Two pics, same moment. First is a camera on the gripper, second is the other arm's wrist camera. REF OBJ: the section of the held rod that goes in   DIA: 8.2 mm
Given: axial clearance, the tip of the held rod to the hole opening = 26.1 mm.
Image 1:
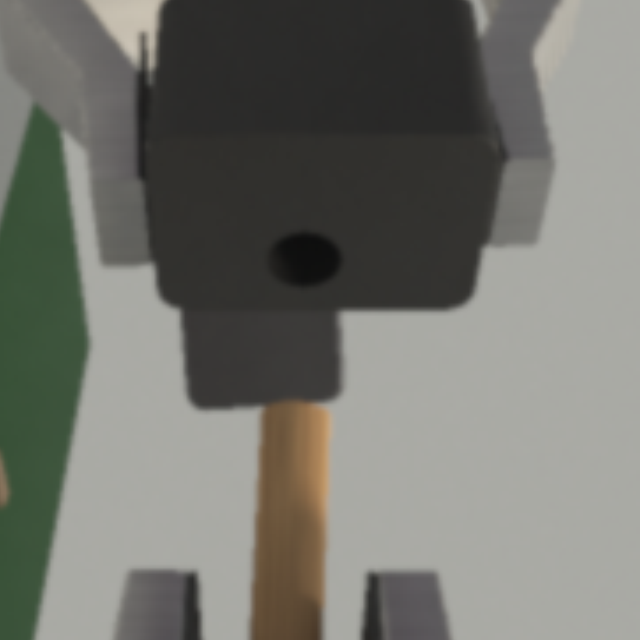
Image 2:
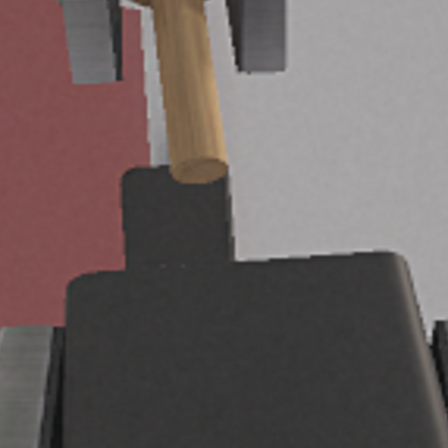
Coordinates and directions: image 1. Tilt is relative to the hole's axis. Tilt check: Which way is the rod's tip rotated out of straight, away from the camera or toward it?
The tip is rotated 18° toward the camera.
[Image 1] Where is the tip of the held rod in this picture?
(295, 414)
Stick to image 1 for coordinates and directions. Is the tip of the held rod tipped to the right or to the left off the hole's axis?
right
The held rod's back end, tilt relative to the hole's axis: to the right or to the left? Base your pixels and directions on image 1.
left
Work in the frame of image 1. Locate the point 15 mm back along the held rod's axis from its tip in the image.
(290, 537)
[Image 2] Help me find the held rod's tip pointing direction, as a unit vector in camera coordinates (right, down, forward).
[0.14, 0.90, -0.41]
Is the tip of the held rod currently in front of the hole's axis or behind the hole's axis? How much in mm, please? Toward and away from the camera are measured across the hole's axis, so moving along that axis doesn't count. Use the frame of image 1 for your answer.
0.2 mm in front
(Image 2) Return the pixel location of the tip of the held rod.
(200, 171)
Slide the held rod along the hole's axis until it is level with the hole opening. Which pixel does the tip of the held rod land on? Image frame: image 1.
(292, 259)
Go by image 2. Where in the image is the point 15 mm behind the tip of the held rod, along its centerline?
(188, 83)
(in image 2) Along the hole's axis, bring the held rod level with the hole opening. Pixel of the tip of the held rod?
(213, 311)
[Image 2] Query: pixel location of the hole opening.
(225, 310)
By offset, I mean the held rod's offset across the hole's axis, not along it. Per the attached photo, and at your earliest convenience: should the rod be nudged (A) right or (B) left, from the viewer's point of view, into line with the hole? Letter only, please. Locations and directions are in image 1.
A
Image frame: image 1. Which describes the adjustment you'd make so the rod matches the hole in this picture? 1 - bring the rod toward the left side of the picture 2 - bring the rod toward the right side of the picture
2
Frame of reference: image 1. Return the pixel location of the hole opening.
(304, 260)
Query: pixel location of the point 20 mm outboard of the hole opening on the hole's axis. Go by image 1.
(307, 375)
